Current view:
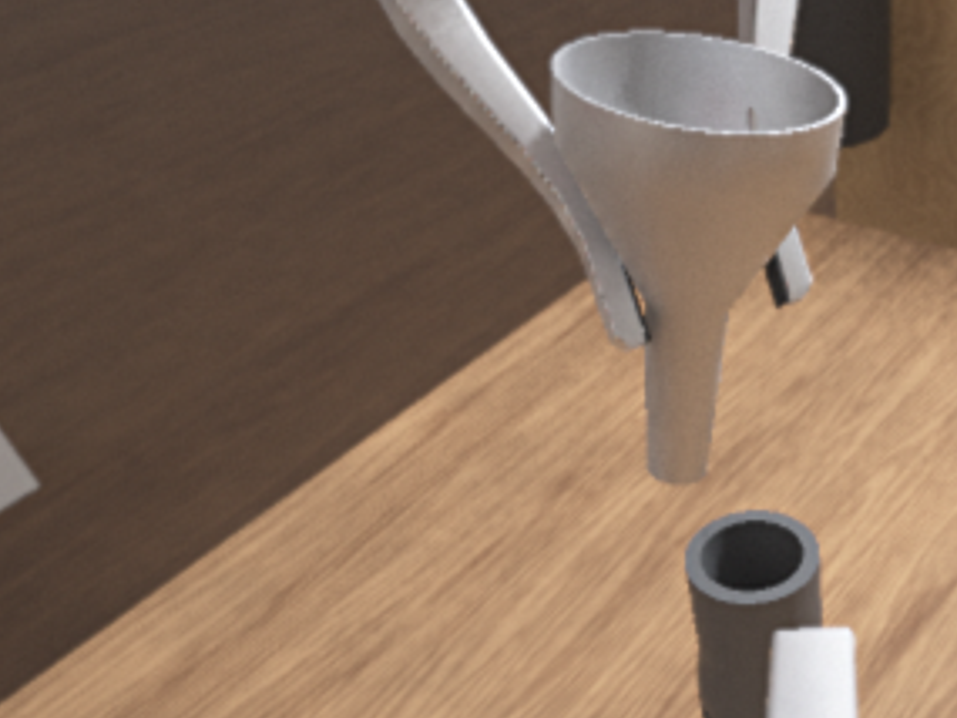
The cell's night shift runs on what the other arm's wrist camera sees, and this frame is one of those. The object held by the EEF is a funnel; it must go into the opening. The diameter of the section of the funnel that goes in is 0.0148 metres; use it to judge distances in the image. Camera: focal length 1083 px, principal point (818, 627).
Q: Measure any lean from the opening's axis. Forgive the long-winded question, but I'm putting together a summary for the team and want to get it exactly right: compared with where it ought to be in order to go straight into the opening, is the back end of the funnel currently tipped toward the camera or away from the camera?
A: Away

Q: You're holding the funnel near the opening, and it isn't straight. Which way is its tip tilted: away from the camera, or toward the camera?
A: toward

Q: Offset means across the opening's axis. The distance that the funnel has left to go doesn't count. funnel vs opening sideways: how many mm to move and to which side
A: 13.0 mm, right

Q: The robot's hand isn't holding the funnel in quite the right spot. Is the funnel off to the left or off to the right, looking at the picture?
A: It's off to the left.

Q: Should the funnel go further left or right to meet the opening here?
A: right

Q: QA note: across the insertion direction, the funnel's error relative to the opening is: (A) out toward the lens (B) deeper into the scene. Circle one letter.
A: A

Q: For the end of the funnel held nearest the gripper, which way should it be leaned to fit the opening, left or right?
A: left

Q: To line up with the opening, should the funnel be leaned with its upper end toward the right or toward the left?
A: Its upper end should be leaned toward the left.
